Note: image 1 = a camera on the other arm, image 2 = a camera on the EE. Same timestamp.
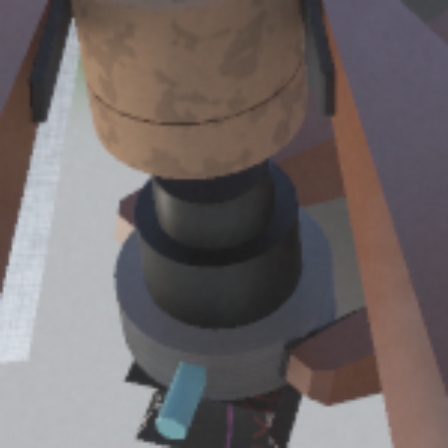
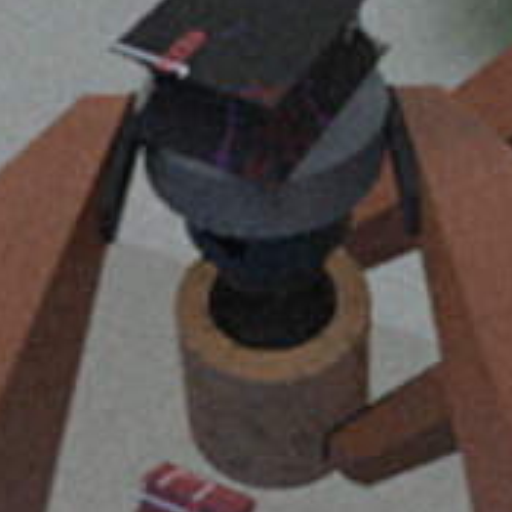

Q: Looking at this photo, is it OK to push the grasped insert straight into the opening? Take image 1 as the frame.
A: Yes. It's lined up and straight, so slide it straight in.

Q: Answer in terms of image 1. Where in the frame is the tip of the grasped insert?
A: (210, 162)

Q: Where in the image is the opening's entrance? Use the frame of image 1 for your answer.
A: (200, 106)

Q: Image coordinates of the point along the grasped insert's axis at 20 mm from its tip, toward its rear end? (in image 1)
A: (224, 273)

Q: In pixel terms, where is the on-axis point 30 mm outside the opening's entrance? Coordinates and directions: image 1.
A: (222, 278)

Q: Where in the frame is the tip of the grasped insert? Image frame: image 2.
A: (270, 251)

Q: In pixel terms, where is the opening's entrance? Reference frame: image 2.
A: (272, 298)

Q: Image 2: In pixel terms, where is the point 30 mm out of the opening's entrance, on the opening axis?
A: (264, 130)

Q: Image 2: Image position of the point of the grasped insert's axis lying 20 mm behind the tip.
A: (264, 136)

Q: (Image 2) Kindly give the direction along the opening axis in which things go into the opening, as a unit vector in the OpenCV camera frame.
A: [0.03, 0.82, 0.57]

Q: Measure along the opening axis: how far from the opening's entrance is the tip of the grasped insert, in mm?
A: 9 mm

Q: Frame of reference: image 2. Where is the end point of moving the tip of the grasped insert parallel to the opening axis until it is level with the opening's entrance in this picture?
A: (273, 300)

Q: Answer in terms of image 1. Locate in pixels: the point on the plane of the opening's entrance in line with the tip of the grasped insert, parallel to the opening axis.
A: (203, 104)
